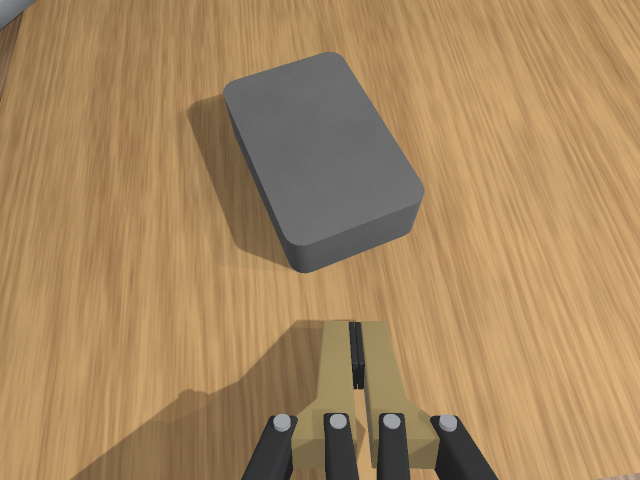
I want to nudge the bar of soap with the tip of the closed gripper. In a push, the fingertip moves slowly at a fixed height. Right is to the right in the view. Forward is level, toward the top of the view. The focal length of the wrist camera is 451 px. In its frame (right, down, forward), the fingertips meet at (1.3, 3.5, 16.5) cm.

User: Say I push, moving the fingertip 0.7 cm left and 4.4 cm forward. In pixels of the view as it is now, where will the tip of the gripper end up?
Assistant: (332, 228)

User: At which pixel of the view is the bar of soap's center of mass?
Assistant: (317, 156)

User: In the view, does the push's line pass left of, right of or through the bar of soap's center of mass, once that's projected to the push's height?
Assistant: Through it

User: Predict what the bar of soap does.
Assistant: It slides along with almost no turn.
